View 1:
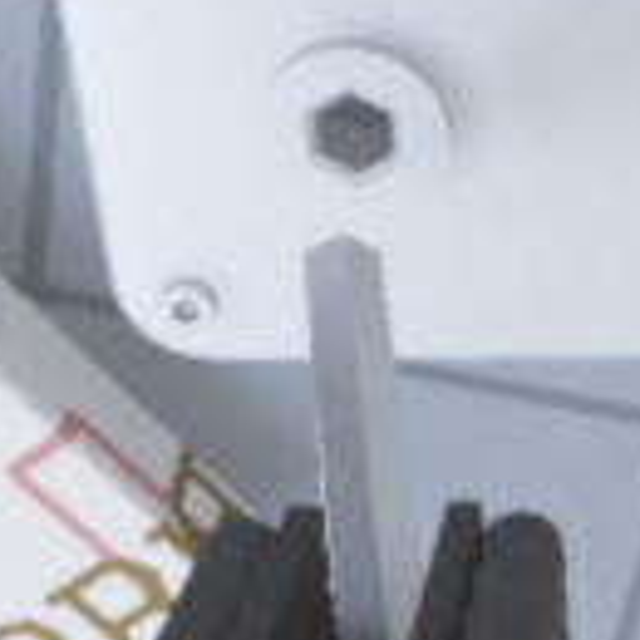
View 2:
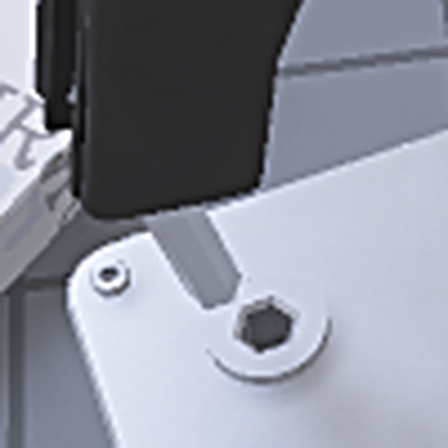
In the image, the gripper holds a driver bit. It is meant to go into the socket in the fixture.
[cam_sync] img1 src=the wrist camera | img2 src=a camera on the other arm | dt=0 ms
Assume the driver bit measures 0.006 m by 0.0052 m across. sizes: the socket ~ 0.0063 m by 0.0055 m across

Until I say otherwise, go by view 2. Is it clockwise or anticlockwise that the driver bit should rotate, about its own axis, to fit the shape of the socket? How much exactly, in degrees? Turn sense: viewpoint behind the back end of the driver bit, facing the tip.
6° anticlockwise

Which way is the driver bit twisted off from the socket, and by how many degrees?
Clockwise, 6°

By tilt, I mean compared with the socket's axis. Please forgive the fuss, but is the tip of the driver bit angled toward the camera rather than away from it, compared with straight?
No

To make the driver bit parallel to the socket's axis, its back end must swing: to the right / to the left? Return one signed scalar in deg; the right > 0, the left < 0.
6

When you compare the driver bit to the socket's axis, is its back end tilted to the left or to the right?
Left

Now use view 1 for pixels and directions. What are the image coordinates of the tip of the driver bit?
(341, 265)

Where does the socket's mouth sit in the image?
(354, 138)

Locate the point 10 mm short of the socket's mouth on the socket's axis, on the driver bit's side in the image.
(339, 211)

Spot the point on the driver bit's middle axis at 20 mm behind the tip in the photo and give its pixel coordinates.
(364, 466)

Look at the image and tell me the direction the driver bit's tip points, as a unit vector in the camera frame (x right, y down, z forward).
[-0.19, -0.73, 0.65]

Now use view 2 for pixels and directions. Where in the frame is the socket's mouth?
(266, 324)

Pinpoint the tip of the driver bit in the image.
(215, 286)

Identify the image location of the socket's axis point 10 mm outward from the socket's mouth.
(253, 274)

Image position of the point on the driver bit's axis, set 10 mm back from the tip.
(194, 249)

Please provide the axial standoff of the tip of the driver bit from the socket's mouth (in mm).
9.8

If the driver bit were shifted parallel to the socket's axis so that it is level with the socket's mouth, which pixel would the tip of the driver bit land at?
(229, 335)

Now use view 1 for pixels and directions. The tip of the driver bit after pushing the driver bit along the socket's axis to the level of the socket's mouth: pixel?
(355, 192)

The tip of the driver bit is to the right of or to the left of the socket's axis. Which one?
Right

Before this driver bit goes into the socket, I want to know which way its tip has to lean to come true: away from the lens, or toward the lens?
Away from the lens
